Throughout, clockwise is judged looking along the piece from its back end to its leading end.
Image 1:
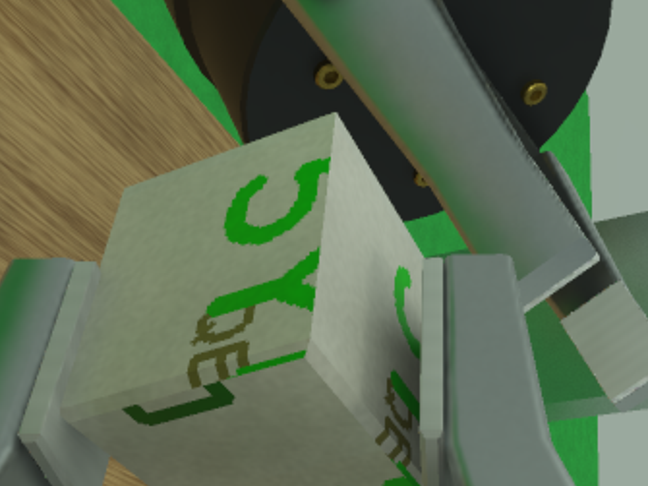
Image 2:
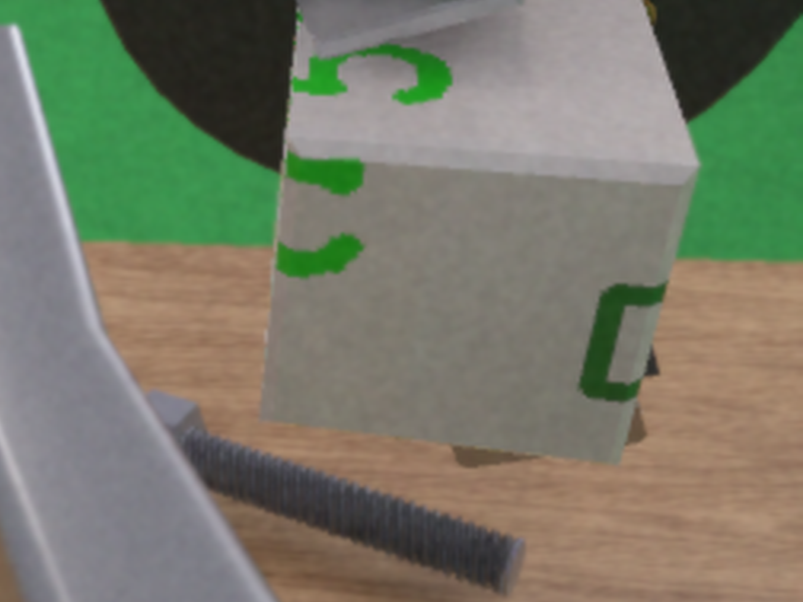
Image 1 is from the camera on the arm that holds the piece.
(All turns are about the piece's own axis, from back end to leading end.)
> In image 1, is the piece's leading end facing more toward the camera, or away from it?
away
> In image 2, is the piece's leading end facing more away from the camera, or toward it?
toward
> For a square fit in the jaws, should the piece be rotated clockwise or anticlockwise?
clockwise
